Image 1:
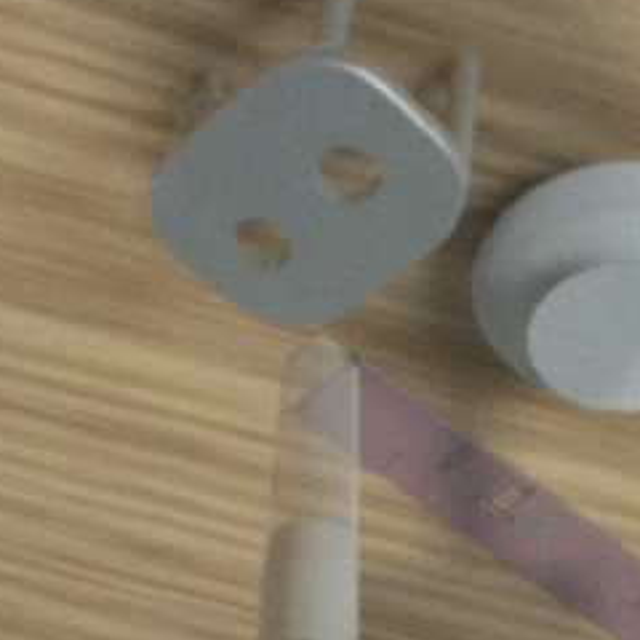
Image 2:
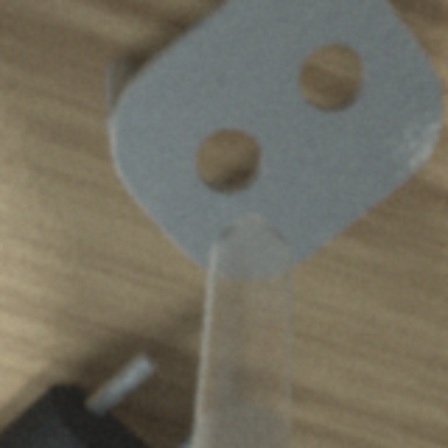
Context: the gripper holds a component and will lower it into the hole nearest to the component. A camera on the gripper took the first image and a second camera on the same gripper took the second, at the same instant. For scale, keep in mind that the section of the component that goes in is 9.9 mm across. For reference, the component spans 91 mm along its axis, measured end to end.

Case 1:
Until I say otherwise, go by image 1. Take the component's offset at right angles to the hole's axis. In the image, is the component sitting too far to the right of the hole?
Yes
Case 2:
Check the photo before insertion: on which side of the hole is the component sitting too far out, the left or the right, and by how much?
The right, 1.0 mm
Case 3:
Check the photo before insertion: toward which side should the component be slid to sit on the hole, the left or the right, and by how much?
The left, 1.0 mm
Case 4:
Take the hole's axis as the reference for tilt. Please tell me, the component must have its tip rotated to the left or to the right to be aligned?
To the right.
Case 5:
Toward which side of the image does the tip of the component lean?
Left
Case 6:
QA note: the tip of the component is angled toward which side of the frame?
Left
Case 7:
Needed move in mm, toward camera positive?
2.8 mm
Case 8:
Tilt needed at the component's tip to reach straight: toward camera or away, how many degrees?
Toward, 12°
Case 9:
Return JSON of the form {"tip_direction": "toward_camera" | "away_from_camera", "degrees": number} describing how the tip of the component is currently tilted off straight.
{"tip_direction": "away_from_camera", "degrees": 12}
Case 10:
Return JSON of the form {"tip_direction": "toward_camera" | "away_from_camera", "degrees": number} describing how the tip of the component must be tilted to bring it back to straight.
{"tip_direction": "toward_camera", "degrees": 12}
